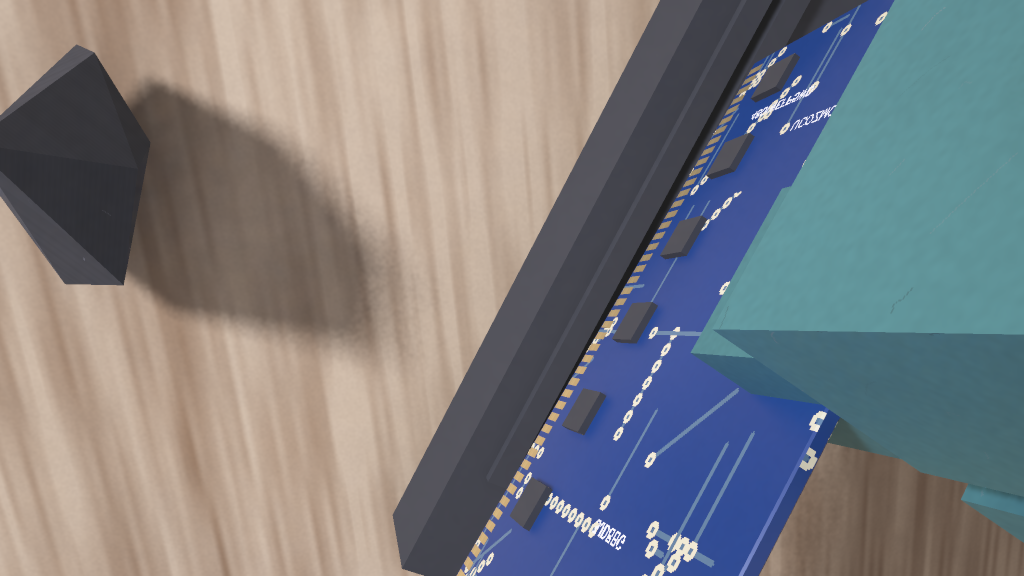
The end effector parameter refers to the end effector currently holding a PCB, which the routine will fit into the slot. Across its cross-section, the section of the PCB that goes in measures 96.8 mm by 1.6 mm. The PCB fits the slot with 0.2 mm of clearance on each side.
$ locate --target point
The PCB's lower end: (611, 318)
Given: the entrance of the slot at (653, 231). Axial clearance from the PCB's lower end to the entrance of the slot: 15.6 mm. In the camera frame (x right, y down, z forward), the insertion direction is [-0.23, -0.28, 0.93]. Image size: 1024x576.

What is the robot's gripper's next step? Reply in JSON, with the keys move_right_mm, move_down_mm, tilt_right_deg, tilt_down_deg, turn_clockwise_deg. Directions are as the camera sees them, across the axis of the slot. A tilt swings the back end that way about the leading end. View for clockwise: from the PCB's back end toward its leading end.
{"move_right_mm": 12.7, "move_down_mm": -9.5, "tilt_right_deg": -3, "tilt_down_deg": 18, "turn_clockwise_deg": -9}
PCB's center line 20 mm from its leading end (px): (668, 317)
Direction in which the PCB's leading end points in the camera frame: [-0.26, 0.04, 0.97]
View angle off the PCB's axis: 21.7°
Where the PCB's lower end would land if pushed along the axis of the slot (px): (580, 289)
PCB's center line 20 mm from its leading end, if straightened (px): (662, 366)
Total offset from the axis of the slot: 15.9 mm
